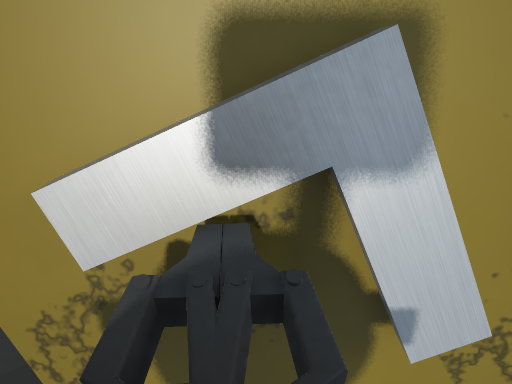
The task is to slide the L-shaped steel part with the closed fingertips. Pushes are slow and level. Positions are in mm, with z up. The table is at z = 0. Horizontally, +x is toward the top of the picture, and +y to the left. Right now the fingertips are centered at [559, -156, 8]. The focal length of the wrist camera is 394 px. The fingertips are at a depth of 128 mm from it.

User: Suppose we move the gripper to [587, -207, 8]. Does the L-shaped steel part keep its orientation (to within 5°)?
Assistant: Yes
